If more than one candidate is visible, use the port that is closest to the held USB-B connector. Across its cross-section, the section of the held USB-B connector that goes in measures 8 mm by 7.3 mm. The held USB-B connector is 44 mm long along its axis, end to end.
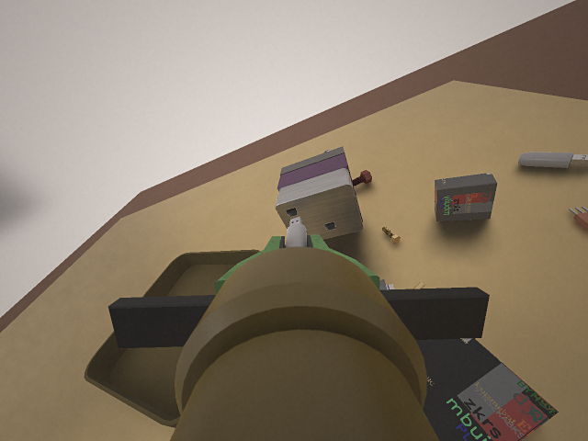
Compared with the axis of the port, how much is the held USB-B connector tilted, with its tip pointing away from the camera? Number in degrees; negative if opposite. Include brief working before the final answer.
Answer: If it were straight, the held USB-B connector would be seen about 40° from end-on
It's seen about 32° from end-on
Its rear end leans 40 - 32 = 8° nearer to the camera, so its tip points further from the camera
Answer: 8

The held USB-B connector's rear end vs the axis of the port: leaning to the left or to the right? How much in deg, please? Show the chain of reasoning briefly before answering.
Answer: Tip at (296, 221)
20 mm back along its center line: (296, 236)
If it were straight, that would be at (294, 239)
The difference has a component of 1.2 px to the right
At about 1.43 px/mm, that's 1.2 / 1.43 = 0.8 mm
Its rear end leans asin(0.8 / 20) = 2° that way, so its tip points to the left
Answer: 2 degrees right

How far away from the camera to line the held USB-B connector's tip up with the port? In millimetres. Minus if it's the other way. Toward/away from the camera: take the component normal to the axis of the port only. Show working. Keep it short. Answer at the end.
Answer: Tip at (296, 221), port at (292, 212)
Gap along the axis ≈ 12.6 mm
Pushed straight in, it lands at (297, 211)
Its miss has a component of 1.3 px nearer to the camera
Scale that way ≈ 0.96 px/mm
Offset = 1.3 / 0.96 = 1.4 mm
Answer: 1.4
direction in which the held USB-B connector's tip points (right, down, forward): [0.02, -0.53, 0.85]
